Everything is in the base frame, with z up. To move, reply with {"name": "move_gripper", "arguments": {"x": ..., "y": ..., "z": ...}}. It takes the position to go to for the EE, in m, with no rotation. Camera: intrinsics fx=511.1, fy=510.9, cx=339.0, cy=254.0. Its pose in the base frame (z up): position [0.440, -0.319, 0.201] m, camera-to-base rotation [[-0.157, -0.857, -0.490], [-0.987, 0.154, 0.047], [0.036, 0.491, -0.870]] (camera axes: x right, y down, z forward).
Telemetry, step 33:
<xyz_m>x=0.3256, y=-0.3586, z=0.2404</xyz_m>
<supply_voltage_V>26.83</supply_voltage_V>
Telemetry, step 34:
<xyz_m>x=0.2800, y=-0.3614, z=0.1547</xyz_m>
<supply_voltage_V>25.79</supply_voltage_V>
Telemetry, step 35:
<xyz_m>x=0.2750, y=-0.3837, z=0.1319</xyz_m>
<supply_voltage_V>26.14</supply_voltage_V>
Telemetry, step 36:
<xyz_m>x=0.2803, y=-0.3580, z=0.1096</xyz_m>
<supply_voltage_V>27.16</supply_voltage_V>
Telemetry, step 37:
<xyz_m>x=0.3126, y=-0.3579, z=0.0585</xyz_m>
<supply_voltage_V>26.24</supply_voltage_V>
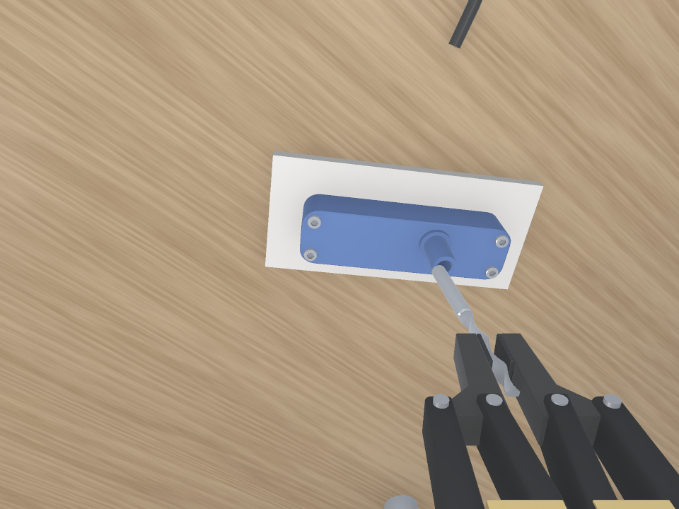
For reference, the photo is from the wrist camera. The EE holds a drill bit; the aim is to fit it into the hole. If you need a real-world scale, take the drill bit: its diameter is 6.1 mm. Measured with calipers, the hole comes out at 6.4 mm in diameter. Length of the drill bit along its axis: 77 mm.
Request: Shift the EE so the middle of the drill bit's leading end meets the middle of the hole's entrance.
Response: {"name": "move_gripper", "arguments": {"x": 0.3122, "y": -0.3614, "z": 0.0564}}
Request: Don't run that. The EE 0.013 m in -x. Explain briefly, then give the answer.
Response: Now at x=0.3126, y=-0.3579, z=0.0585
Move by x=-0.0130, y=0.0000, z=0.0000
x: 0.3126 - 0.0130 = 0.2996
y: -0.3579 + 0.0000 = -0.3579
z: 0.0585 + 0.0000 = 0.0585
Final answer: {"name": "move_gripper", "arguments": {"x": 0.2996, "y": -0.3579, "z": 0.0585}}
